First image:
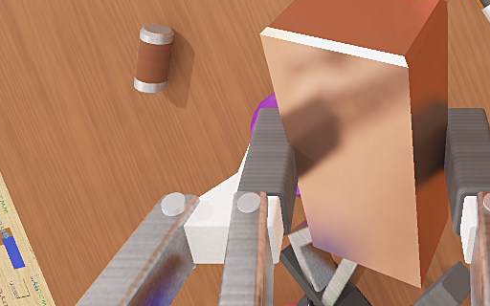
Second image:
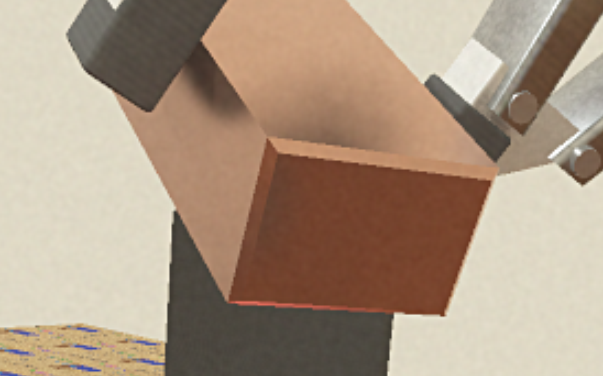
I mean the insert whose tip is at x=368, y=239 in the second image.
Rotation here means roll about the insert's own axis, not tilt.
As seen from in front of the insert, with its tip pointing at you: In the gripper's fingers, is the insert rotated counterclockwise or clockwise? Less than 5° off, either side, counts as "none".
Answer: Counterclockwise

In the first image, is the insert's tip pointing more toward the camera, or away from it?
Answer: Away

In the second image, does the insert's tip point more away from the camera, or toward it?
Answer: Toward

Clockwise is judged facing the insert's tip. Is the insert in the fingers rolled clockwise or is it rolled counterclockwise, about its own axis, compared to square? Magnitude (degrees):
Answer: 25° counterclockwise
